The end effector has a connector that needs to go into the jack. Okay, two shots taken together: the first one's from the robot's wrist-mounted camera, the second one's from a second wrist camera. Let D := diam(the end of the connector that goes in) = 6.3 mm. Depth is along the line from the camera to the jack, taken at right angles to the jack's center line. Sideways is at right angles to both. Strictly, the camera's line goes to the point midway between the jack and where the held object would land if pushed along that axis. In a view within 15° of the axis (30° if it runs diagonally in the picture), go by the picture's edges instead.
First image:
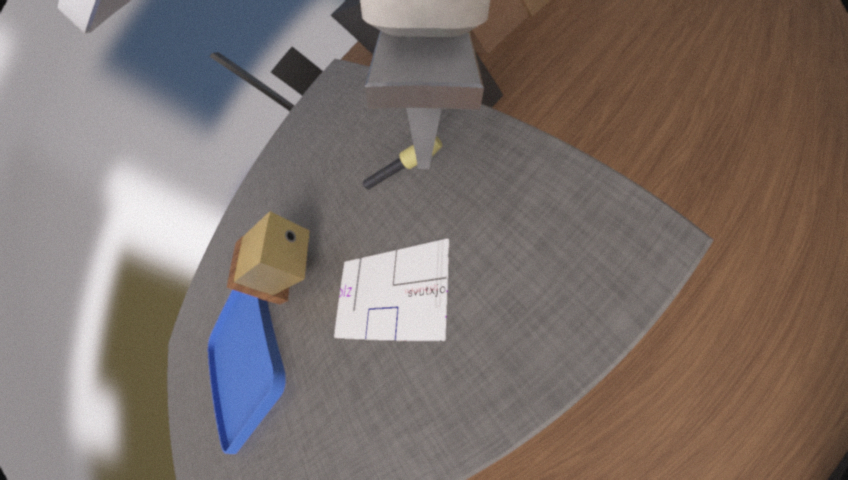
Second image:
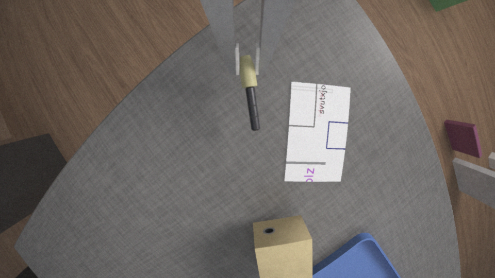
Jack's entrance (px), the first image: x=290, y=236
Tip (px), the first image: x=365, y=185
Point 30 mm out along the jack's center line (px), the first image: x=313, y=219
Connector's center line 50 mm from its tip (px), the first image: x=436, y=142
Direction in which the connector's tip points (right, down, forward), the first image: [-0.81, 0.36, 0.46]
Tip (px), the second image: x=256, y=130
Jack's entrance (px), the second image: x=269, y=230
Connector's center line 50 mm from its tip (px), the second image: x=245, y=58
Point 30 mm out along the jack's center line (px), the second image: x=264, y=197
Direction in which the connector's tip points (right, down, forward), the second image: [0.15, 0.97, 0.17]
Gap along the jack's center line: 81.1 mm
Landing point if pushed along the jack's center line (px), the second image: x=269, y=230
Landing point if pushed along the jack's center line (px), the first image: x=290, y=236
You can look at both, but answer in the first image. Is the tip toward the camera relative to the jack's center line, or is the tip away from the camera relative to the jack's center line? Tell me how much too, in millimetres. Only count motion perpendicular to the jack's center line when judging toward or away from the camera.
Toward, 0.6 mm
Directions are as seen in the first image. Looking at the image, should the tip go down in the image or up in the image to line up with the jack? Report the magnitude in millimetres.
Up, 0.2 mm
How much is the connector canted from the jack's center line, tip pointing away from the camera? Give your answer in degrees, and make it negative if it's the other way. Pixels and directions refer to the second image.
0
